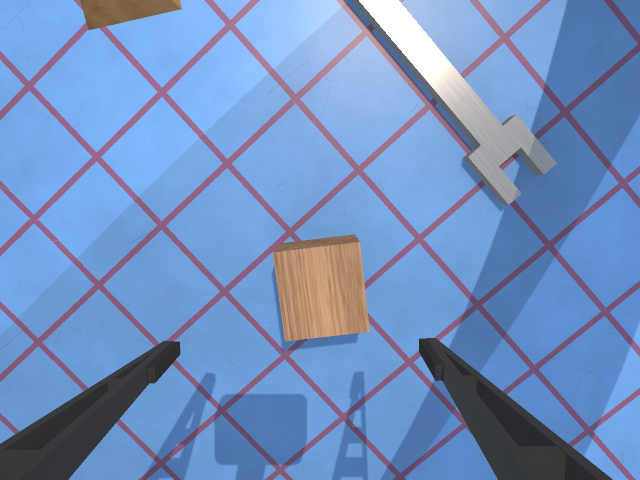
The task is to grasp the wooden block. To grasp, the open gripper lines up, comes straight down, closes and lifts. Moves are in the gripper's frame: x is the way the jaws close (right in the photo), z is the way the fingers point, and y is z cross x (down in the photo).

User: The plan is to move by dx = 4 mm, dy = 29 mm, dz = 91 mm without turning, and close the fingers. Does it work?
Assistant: No

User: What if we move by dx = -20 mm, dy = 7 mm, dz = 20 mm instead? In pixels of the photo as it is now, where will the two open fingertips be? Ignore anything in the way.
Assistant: (148, 346) and (353, 343)

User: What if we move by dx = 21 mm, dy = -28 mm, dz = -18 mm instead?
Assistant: (228, 273) and (513, 269)

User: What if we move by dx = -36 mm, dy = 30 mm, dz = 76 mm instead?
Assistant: (166, 348) and (316, 347)

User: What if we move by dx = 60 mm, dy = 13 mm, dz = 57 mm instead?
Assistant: (352, 326) and (521, 324)

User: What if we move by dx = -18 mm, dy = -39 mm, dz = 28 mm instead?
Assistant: (152, 223) and (355, 220)

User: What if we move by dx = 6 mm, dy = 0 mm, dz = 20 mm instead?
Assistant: (214, 327) and (421, 324)

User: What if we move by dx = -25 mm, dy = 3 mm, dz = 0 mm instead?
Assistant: (105, 355) and (341, 353)

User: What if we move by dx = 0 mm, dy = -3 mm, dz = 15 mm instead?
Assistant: (195, 324) and (410, 322)
